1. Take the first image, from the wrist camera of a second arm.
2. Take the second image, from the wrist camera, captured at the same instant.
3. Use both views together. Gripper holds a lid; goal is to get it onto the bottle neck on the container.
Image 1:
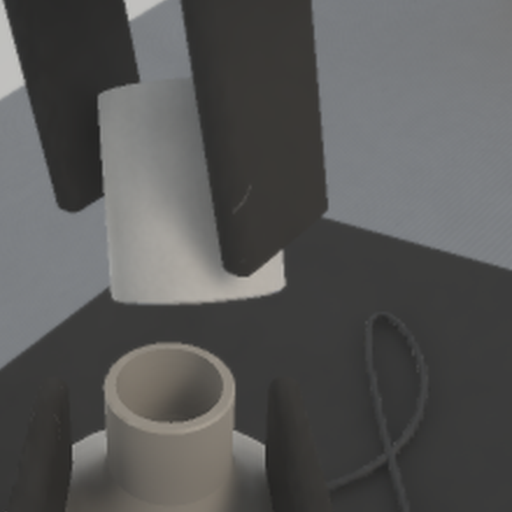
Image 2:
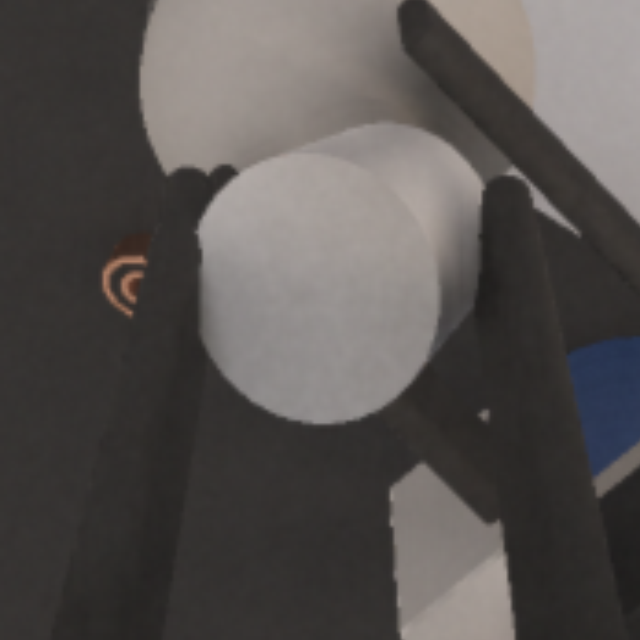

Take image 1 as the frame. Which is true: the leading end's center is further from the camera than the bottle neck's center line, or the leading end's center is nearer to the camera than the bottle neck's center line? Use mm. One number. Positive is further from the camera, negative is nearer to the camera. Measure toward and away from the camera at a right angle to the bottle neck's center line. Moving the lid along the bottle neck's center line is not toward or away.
+3.0
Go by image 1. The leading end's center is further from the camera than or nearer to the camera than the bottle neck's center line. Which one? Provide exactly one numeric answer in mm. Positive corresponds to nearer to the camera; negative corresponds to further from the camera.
-3.0
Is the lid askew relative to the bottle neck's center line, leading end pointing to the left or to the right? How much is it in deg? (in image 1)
Right, 5°
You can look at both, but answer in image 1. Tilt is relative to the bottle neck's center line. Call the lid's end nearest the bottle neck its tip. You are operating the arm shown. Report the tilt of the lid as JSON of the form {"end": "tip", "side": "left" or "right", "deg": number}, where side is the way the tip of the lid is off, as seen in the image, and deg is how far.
{"end": "tip", "side": "right", "deg": 5}
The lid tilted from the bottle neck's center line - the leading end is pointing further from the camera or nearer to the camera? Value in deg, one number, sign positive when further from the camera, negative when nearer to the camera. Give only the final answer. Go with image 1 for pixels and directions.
-29
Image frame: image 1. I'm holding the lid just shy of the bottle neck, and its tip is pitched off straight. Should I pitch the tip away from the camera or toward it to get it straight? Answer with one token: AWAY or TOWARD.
AWAY
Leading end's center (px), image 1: [197, 292]
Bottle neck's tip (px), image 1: [169, 383]
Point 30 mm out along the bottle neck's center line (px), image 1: [169, 153]
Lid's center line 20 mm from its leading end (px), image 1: [184, 118]
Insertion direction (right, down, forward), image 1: [0.01, 0.89, 0.46]
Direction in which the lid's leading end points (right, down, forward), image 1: [0.07, 1.00, -0.04]
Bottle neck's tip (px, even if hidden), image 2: [371, 214]
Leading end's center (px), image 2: [390, 230]
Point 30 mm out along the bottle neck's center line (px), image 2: [417, 406]
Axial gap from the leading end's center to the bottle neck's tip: 10.9 mm
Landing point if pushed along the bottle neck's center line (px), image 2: [375, 174]
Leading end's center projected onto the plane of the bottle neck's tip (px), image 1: [196, 366]
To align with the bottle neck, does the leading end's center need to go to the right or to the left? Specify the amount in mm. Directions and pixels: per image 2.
Left, 1.4 mm
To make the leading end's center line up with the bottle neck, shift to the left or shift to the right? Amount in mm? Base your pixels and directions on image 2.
Left, 1.4 mm
